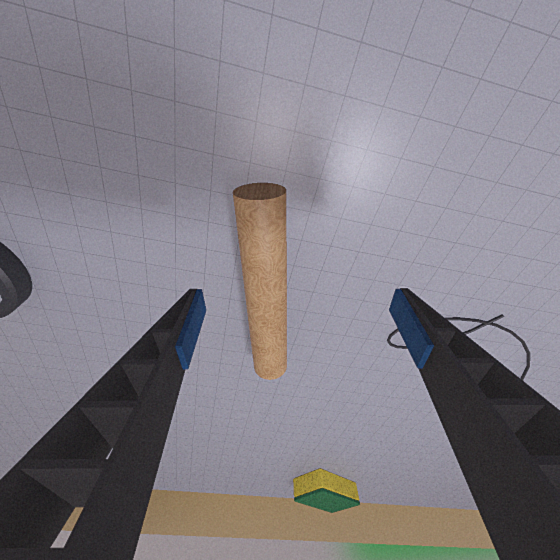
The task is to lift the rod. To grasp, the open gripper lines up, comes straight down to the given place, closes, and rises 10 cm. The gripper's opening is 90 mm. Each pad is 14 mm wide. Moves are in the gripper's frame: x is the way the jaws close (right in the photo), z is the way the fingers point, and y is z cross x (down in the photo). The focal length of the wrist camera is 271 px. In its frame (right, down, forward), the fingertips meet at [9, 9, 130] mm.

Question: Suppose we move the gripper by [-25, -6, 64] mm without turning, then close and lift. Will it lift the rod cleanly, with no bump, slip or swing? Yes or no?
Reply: No

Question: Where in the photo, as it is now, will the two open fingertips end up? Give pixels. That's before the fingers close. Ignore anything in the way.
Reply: [186, 229] and [322, 229]

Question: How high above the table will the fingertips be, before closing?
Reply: 28 mm

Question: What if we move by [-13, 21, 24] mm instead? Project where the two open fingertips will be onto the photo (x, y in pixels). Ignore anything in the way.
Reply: [196, 300] and [346, 299]

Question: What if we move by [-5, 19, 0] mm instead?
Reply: [200, 327] and [372, 327]

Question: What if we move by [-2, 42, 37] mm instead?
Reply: [222, 310] and [354, 310]
